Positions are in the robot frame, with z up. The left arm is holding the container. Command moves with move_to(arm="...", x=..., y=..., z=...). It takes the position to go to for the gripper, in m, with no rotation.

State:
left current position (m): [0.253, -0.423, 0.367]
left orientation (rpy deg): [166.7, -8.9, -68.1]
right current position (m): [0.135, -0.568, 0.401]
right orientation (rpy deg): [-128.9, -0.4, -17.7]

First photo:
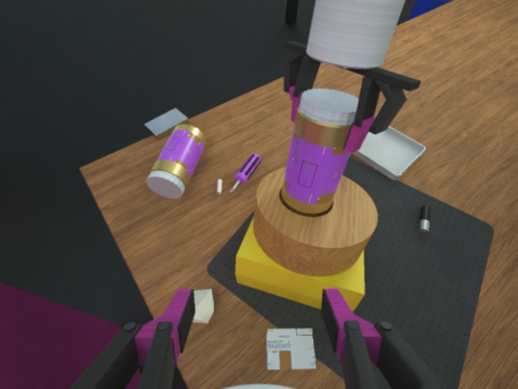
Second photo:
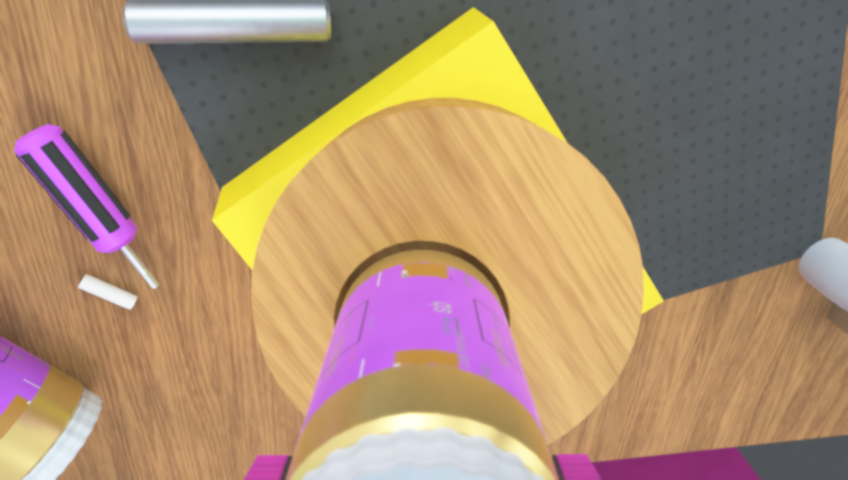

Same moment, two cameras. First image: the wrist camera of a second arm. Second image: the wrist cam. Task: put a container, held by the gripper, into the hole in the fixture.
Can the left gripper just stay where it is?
move_to(arm="left", x=0.253, y=-0.423, z=0.367)
